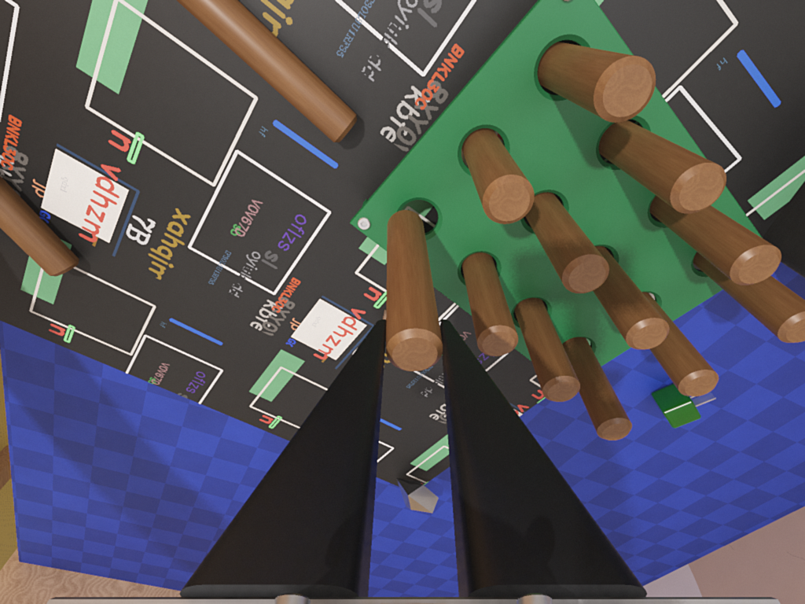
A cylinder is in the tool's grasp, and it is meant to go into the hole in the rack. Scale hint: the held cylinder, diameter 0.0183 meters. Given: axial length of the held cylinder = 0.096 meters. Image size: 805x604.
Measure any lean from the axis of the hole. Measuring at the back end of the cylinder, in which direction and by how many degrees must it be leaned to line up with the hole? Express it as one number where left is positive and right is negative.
+3°
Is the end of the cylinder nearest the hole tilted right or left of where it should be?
left
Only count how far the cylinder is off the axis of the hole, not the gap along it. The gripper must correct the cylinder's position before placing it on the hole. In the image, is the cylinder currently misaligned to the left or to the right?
To the left
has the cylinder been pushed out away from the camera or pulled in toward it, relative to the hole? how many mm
pulled in toward the camera, 2 mm
